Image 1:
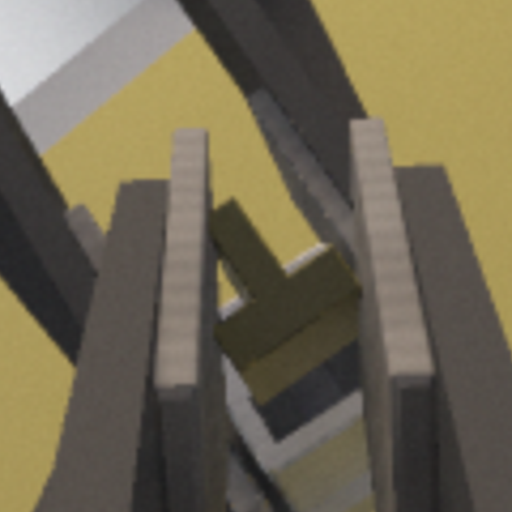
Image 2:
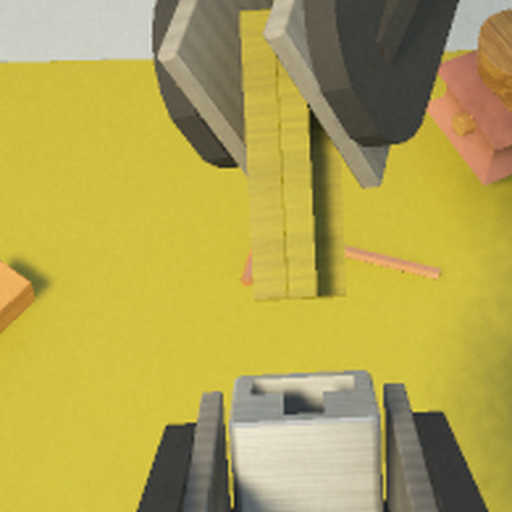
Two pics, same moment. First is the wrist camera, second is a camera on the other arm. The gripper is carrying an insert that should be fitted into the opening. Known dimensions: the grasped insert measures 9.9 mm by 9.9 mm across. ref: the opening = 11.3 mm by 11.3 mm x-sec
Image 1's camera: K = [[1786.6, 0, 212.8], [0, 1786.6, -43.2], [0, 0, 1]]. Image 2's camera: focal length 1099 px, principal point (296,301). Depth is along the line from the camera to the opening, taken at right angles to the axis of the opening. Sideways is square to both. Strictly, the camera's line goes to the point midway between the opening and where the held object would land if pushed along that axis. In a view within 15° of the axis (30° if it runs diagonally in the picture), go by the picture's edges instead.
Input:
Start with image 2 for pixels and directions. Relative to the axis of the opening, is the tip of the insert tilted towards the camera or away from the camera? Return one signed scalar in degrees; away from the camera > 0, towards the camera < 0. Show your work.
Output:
If it were straight, the insert would be seen about 75° from end-on
It's seen about 90° from end-on
Its rear end leans 90 - 75 = 15° away from the camera, so its tip points towards the camera
Answer: -15

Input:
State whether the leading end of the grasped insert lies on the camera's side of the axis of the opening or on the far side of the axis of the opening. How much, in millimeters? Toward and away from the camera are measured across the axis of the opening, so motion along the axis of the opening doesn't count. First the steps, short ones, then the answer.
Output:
Image 2: tip at (301,299), opening at (303,394)
Image 1: tip at (275,319), opening at (297,354)
Let g be the gap along the axis, d the offset away from image 2's camera, and s the offset to the right in image 2
s ≈ 0.2 mm
In image 2 it looks 10.0 mm out along the axis: 0.94 g + 0.34 d = 10.0
In image 1 it looks 3.3 mm out along the axis: 0.34 g - 0.94 d - 0.07 s = 3.3
Solving: g = 10.5 mm, d = 0.3 mm
Answer: 0.3 mm to the far side

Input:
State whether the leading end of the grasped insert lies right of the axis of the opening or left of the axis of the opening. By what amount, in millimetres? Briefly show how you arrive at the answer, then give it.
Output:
Tip at (301,299), opening at (303,394)
Gap along the axis ≈ 10.5 mm
Pushed straight in, it lands at (305,393)
Its miss has a component of 2.3 px right
Scale that way ≈ 9.38 px/mm
Offset = 2.3 / 9.38 = 0.2 mm
Answer: 0.2 mm right
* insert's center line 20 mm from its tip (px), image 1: (265,288)
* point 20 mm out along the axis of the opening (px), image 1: (255,275)
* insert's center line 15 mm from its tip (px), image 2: (294,155)
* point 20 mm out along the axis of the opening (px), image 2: (294,209)
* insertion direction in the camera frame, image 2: [0.05, 0.96, 0.26]
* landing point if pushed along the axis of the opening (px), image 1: (296,358)
